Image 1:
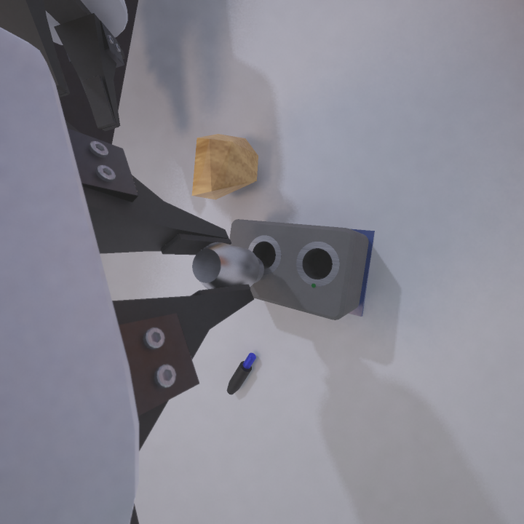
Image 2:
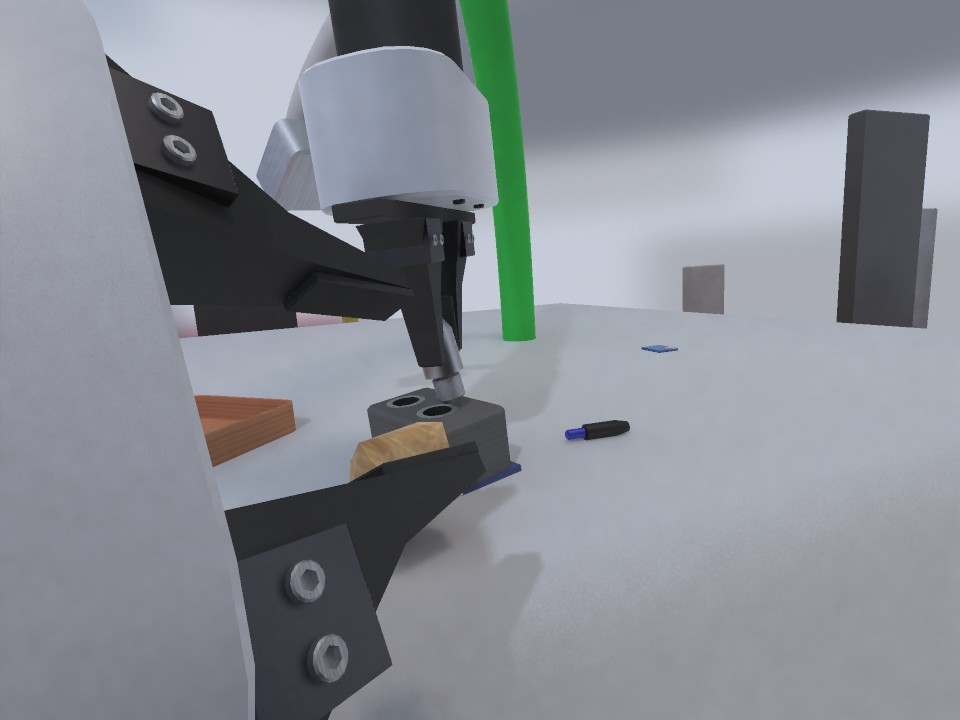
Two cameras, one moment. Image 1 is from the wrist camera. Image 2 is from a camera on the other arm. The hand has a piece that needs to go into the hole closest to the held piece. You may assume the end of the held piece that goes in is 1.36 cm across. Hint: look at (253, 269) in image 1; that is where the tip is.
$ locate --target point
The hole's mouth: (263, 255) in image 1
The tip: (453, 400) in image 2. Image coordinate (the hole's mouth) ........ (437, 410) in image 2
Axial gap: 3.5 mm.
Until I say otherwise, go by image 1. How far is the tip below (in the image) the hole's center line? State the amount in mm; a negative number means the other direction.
7
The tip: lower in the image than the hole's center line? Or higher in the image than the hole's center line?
Lower
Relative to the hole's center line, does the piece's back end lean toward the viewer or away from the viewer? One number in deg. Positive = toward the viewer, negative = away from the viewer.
10
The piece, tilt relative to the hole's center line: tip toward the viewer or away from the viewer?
Away
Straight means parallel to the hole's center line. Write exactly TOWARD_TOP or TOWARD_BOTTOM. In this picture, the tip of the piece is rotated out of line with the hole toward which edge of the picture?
TOWARD_BOTTOM
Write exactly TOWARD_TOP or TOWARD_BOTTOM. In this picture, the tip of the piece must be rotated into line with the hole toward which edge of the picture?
TOWARD_TOP
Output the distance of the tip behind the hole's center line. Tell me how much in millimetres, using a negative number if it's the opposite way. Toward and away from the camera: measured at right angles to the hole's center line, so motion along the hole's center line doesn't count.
4
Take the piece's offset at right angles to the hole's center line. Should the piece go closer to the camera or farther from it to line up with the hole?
Closer
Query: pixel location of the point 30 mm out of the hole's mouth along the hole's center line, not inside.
(224, 253)
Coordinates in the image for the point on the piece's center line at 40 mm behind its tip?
(207, 265)
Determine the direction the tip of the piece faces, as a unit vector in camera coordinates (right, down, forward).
[0.40, 0.08, 0.91]
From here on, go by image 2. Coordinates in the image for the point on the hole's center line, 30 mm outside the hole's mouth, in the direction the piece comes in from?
(428, 349)
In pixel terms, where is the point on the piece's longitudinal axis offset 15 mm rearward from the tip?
(443, 370)
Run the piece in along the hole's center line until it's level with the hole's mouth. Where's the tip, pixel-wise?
(454, 407)
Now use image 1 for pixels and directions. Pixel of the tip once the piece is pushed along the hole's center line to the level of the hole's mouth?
(256, 269)
